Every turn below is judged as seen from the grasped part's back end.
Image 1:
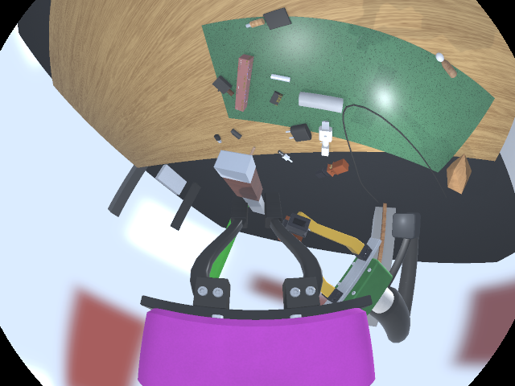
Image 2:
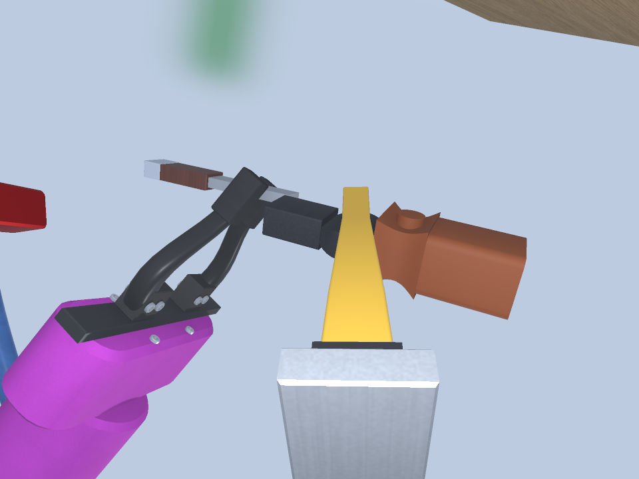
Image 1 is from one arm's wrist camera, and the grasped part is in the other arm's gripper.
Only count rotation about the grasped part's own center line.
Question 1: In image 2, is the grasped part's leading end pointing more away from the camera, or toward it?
away
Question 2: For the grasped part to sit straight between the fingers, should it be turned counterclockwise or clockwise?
counterclockwise
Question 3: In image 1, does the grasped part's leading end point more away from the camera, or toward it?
toward
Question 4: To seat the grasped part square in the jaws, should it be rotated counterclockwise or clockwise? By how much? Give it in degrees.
17° counterclockwise
